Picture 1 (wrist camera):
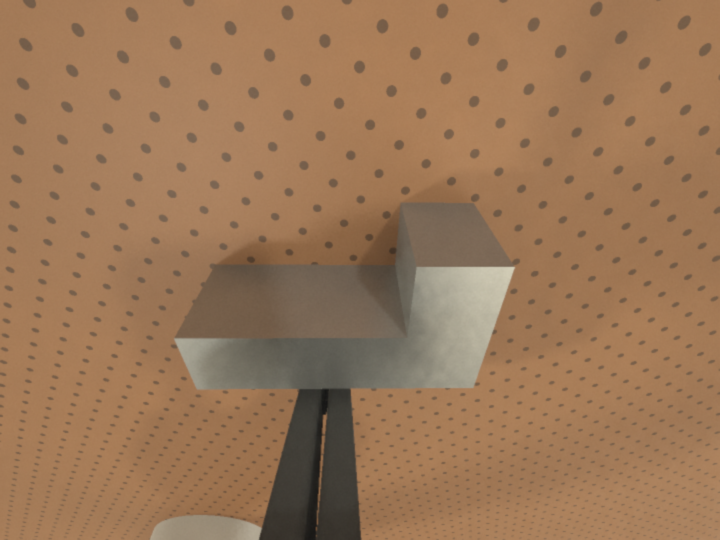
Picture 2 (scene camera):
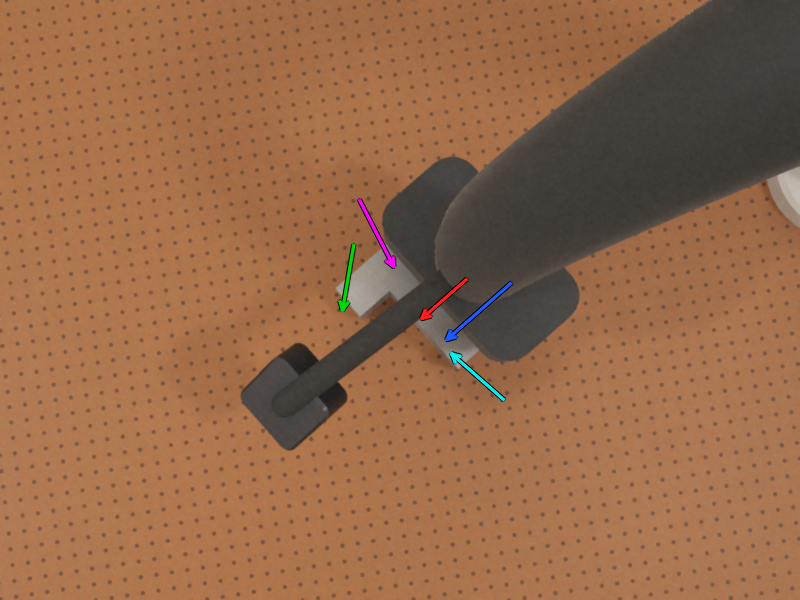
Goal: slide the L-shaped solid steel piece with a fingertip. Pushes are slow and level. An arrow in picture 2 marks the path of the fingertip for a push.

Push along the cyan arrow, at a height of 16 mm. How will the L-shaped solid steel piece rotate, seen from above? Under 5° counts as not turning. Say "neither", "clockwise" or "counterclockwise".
neither
